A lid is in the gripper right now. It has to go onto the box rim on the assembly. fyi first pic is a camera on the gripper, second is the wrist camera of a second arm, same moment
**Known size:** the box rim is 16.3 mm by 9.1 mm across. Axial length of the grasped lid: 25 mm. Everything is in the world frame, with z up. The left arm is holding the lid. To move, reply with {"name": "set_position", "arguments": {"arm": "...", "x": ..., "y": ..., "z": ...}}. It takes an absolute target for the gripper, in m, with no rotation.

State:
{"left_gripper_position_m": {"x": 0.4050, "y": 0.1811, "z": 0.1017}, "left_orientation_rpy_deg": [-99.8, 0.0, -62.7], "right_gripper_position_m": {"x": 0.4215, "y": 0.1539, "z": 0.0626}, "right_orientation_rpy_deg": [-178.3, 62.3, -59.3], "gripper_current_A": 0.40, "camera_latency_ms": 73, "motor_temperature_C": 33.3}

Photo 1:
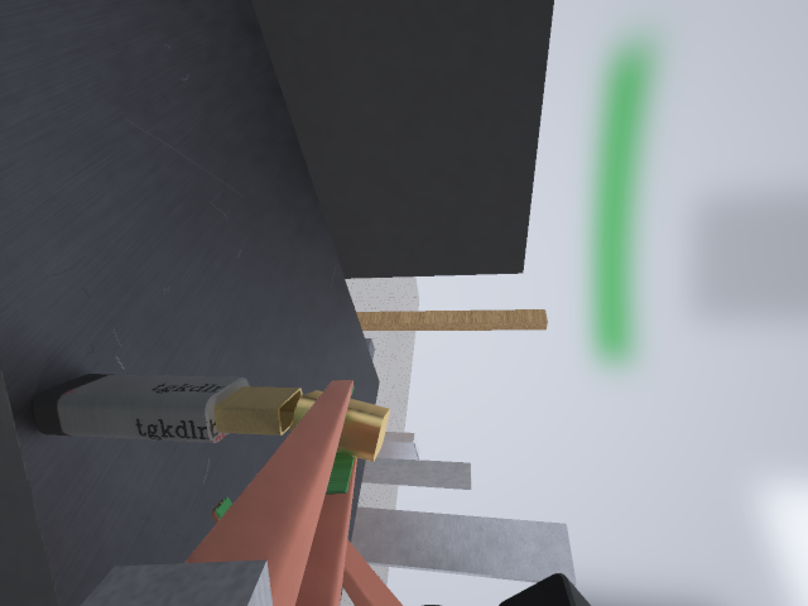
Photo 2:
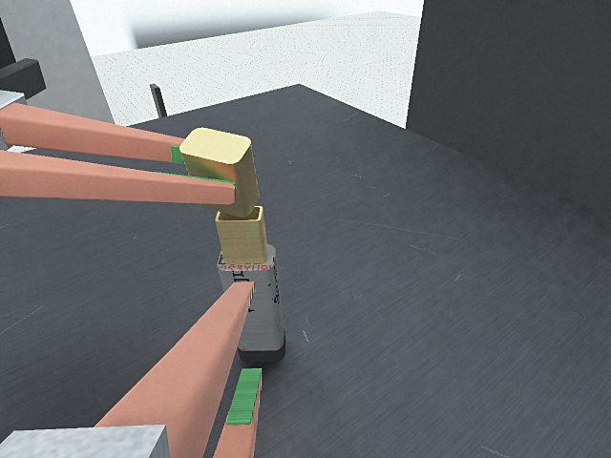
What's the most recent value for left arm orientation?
[-99.8, 0.0, -62.7]
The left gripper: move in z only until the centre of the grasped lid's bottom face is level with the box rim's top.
{"name": "set_position", "arguments": {"arm": "left", "x": 0.4050, "y": 0.1811, "z": 0.0961}}
